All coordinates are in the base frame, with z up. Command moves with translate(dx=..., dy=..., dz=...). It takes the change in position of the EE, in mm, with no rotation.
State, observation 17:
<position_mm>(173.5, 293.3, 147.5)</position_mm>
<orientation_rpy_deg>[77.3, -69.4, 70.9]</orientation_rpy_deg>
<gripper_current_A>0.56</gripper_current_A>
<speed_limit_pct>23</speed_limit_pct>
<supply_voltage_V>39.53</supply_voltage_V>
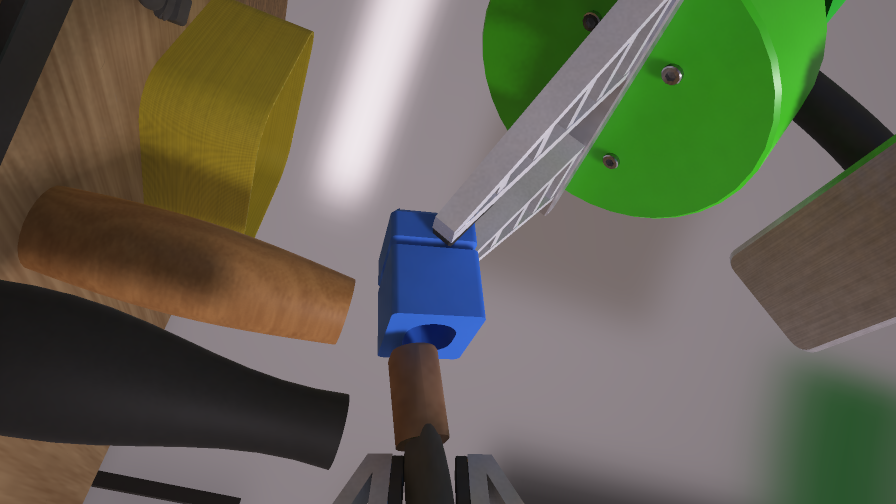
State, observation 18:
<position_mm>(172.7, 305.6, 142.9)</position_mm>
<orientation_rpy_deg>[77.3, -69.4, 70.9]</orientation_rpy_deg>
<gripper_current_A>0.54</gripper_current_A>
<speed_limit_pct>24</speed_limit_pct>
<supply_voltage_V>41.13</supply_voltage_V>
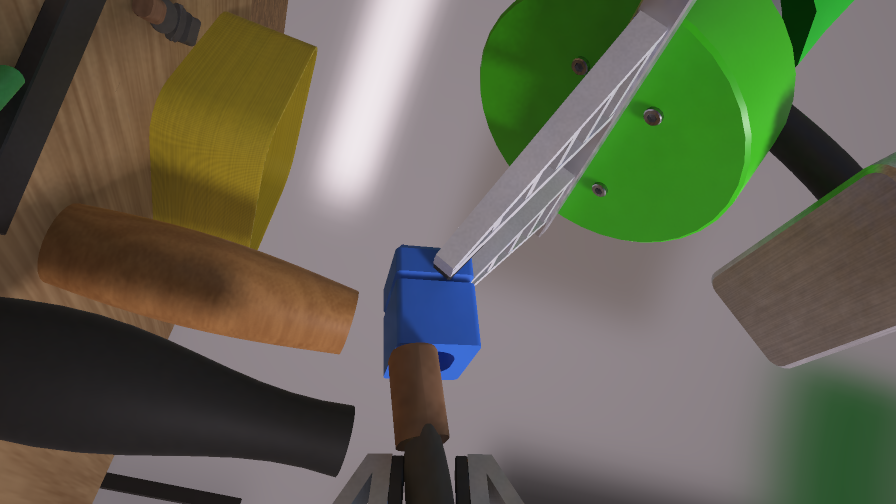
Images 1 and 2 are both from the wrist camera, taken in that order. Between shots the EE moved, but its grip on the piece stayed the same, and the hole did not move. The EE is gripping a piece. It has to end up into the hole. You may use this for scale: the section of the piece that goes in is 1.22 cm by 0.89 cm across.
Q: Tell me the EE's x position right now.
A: 172.7
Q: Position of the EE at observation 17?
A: (173.5, 293.3, 147.5)
